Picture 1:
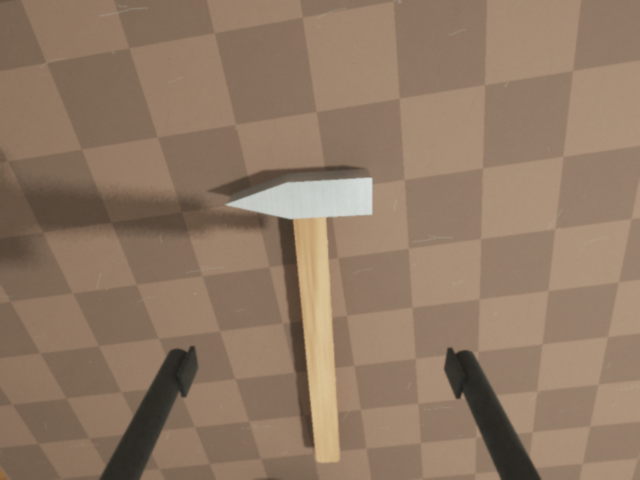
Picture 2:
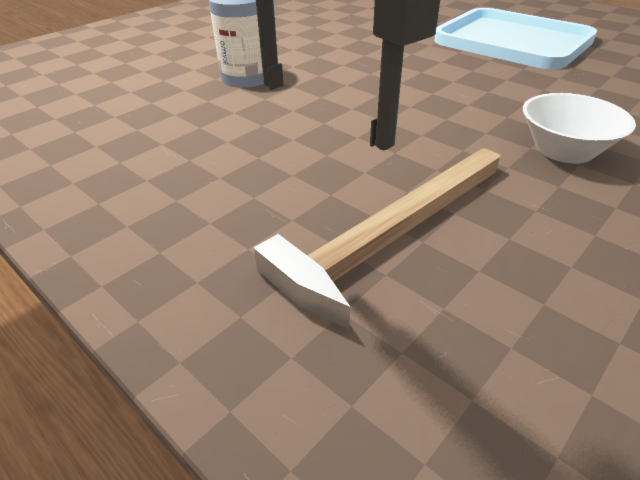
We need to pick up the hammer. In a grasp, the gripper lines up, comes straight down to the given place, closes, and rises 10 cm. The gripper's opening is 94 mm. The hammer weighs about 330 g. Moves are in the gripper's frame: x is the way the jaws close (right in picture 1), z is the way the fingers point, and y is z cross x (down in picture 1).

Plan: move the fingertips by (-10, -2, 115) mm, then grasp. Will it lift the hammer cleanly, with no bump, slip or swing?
Yes
